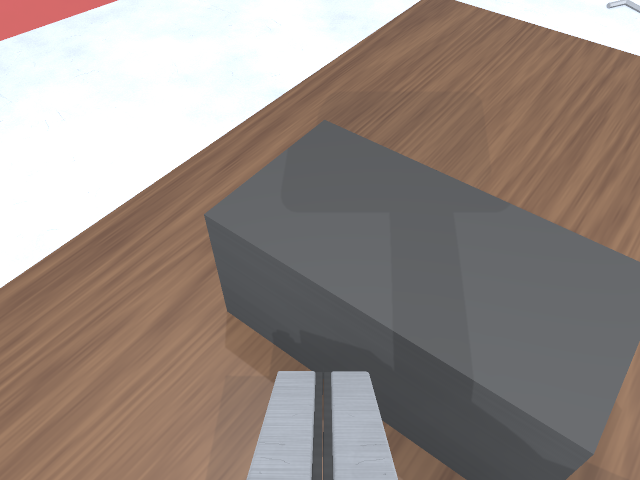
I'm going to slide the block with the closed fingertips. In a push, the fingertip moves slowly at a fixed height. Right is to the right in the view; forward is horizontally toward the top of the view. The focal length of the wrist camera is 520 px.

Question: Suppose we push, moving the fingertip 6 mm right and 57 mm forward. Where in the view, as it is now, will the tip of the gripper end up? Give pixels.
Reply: [340, 242]

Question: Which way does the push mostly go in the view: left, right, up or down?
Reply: up

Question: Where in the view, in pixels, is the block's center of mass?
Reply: [411, 295]

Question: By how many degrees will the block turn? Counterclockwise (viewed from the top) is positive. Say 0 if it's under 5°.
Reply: -30

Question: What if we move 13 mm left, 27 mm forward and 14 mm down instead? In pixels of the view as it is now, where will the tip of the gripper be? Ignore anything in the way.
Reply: [280, 347]
